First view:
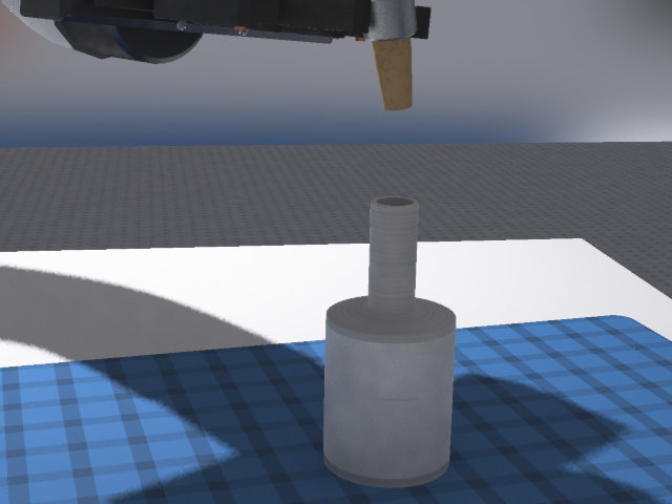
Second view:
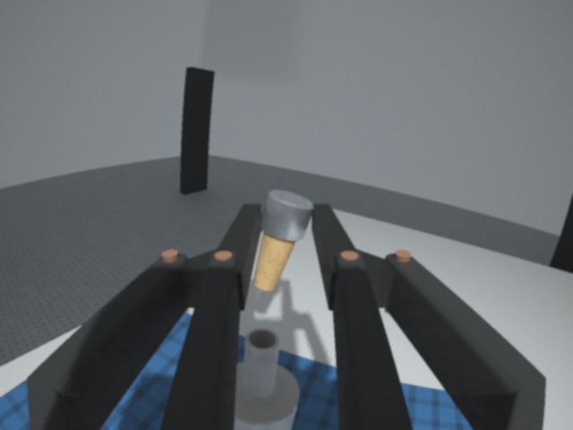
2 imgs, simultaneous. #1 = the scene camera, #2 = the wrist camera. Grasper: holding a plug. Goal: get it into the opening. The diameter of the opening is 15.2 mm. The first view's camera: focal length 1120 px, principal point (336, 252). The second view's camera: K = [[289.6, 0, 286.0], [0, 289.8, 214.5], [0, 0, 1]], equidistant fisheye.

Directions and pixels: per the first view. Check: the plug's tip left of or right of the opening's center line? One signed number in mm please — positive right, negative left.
0.1

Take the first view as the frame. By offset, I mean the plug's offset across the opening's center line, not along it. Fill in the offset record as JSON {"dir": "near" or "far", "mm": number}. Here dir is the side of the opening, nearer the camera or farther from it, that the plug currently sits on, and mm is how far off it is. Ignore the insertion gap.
{"dir": "far", "mm": 1.7}

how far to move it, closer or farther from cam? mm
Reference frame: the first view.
closer, 1.7 mm

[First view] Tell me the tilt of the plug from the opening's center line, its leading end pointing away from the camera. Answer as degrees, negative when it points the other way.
8

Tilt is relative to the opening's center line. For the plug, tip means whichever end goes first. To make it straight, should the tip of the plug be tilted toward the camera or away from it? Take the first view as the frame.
The tip should be tilted 8° toward the camera.

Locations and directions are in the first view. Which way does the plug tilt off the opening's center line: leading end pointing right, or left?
Right
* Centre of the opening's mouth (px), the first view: (394, 201)
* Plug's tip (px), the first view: (398, 106)
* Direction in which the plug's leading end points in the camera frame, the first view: [0.12, 0.91, 0.39]
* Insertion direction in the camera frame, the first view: [-0.02, 0.96, 0.26]
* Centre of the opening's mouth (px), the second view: (262, 339)
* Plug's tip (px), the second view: (264, 284)
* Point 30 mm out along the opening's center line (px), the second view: (266, 295)
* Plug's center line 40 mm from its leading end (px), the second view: (288, 207)
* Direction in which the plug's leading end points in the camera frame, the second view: [-0.29, 0.91, 0.29]
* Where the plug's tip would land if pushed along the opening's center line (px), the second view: (260, 340)
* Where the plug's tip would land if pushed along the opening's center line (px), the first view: (395, 200)
